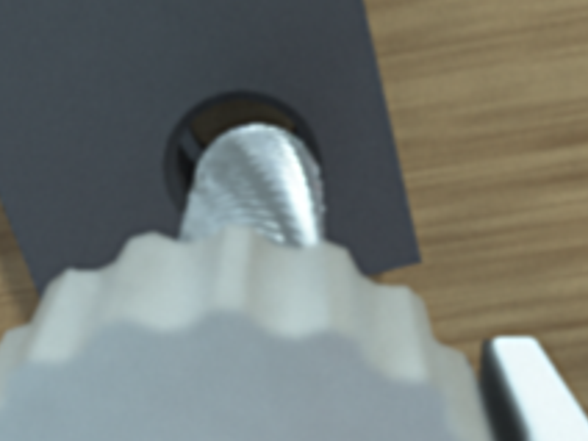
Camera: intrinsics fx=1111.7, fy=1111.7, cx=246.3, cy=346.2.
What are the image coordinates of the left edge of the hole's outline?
[175, 170]
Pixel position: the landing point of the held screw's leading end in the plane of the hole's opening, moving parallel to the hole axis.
[257, 179]
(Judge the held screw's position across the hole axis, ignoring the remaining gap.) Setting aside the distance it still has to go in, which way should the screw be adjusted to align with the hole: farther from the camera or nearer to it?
Nearer
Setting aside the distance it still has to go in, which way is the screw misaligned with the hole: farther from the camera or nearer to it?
Farther
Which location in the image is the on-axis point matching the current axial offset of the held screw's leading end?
[242, 173]
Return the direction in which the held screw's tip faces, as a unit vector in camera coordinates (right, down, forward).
[0.04, -0.46, 0.88]
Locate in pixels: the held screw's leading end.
[257, 184]
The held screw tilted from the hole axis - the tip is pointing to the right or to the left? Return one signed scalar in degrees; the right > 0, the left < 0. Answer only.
2
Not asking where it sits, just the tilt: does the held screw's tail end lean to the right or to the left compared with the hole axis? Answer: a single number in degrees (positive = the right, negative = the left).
-2
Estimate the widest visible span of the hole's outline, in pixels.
133 px
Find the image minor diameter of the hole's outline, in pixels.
127 px
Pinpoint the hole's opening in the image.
[242, 169]
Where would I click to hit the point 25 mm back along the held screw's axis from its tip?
[251, 245]
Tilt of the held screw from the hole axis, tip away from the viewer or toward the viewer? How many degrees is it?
0°
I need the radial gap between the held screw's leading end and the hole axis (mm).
3.0 mm
